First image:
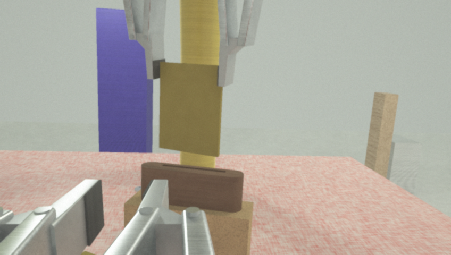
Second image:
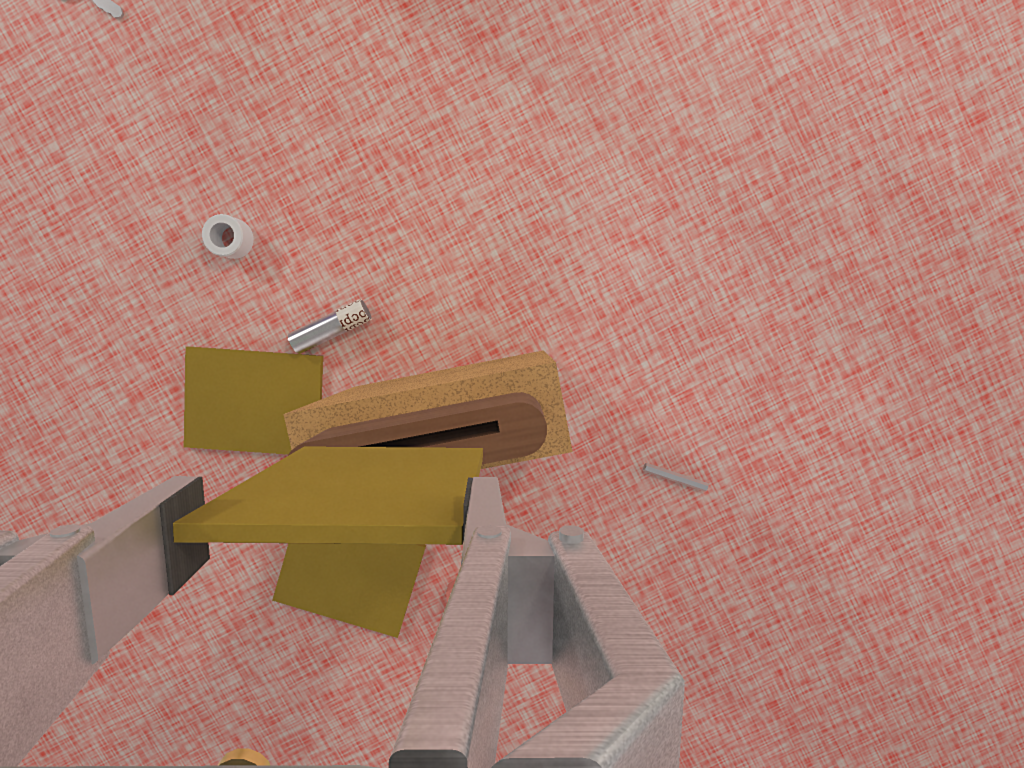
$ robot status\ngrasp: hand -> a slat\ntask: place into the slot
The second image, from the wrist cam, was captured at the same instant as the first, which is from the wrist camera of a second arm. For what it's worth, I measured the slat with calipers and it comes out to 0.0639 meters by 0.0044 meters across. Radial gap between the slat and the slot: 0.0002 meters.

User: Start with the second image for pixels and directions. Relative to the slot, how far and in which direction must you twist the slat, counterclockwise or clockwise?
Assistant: Twist it 11° counterclockwise.
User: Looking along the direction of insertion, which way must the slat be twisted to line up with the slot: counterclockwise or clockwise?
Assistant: counterclockwise
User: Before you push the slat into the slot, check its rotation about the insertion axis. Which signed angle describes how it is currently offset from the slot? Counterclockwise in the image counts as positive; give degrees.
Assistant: -11°
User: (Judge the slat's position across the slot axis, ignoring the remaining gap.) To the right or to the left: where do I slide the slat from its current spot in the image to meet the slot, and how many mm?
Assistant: To the right, 5.7 mm
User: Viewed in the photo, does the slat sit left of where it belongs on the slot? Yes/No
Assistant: Yes
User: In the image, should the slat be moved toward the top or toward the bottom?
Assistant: Top
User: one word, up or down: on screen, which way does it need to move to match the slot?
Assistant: up
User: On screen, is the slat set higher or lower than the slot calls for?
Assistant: lower
